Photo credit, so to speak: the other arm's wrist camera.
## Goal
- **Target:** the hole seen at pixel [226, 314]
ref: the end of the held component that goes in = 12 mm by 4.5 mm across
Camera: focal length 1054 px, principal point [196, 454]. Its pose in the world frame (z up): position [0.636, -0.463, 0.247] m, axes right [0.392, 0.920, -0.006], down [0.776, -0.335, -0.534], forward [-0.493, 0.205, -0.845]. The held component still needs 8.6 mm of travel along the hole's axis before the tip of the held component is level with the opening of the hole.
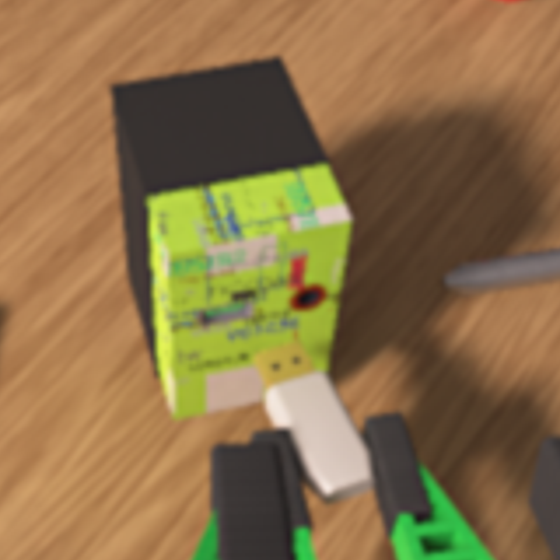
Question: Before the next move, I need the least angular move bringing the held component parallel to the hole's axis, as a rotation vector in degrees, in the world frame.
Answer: [0, -1, -7]
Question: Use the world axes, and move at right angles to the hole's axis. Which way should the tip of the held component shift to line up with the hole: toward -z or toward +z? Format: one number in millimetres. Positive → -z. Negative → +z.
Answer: -7.5
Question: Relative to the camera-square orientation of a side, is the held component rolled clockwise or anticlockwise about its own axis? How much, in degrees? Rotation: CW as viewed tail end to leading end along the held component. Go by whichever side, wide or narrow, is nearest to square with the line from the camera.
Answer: Clockwise, 20°
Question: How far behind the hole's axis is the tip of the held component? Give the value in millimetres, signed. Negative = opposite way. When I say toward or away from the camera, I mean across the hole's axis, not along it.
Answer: 10.0
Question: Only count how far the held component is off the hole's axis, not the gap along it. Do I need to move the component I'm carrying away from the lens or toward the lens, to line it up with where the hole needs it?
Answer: I need to move it toward the lens.
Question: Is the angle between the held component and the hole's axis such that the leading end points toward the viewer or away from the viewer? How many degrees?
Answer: Toward, 2°
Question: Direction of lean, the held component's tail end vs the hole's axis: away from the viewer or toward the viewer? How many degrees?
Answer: Away, 2°
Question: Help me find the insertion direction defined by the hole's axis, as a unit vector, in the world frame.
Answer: [-0.99, 0.16, 0.00]
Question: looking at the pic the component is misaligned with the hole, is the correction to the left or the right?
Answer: to the left
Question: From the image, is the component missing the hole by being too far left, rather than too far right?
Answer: No
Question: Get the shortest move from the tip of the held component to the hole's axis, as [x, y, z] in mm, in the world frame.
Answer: [-1.7, -10.7, 7.5]
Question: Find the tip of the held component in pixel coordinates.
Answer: [276, 351]
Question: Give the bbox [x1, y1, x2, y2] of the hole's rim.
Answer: [200, 302, 251, 326]
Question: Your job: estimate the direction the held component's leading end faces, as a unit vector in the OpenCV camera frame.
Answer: [-0.35, -0.80, 0.49]
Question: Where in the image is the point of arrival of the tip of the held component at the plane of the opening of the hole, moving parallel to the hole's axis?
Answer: [266, 325]
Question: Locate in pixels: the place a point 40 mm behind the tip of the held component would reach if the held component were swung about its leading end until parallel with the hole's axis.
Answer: [325, 485]
